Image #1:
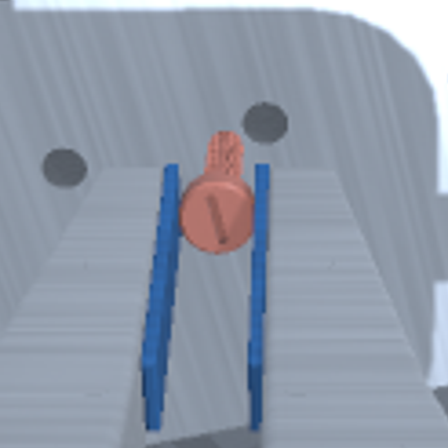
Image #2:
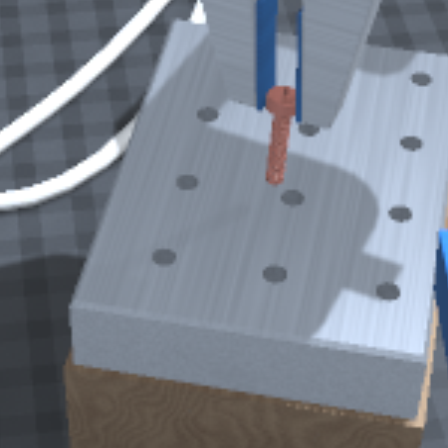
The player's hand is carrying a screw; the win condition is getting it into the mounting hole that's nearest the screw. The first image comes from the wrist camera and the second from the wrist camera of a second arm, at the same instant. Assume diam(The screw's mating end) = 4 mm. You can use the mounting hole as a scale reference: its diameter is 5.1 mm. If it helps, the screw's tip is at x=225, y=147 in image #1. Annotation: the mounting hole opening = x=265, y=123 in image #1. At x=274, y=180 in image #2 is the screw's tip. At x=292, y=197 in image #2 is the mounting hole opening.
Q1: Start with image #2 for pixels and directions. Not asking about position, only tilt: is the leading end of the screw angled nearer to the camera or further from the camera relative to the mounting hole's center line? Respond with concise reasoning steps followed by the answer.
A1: If it were straight, the screw would be seen about 47° from end-on
It's seen about 54° from end-on
Its rear end leans 54 - 47 = 7° further from the camera, so its leading end points nearer to the camera
=> Nearer
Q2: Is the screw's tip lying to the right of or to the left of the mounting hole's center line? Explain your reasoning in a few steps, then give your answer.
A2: Leading end at x=274, y=180, mounting hole at x=292, y=197
Gap along the axis ≈ 4.3 mm
Pushed straight in, it lands at x=273, y=194
Its miss has a component of 19.6 px to the left
Scale that way ≈ 4.57 px/mm
Offset = 19.6 / 4.57 = 4.3 mm
=> Left
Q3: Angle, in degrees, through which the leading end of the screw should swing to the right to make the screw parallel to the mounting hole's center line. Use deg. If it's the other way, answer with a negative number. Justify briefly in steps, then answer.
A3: Leading end at x=274, y=180
20 mm back along its center line: x=283, y=103
If it were straight, that would be at x=278, y=109
The difference has a component of 4.5 px to the right
At about 4.82 px/mm, that's 4.5 / 4.82 = 0.9 mm
Its rear end leans asin(0.9 / 20) = 3° that way, so its leading end points to the left
=> 3
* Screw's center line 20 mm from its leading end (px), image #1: x=217, y=211
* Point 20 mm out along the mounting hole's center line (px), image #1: x=262, y=208
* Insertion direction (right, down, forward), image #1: [0.02, -0.47, 0.88]
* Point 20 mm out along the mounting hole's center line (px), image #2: x=298, y=129
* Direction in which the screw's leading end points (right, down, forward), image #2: [-0.08, 0.77, 0.63]
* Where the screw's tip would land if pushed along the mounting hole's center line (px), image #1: x=227, y=130
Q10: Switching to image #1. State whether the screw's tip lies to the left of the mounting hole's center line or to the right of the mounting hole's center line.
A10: Left
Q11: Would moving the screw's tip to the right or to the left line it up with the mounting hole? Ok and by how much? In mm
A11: Right, 4.2 mm
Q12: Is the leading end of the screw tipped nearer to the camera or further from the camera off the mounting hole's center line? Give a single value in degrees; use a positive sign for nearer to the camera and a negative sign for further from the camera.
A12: -8
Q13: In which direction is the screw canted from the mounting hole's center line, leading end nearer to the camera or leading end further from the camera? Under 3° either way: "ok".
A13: Further
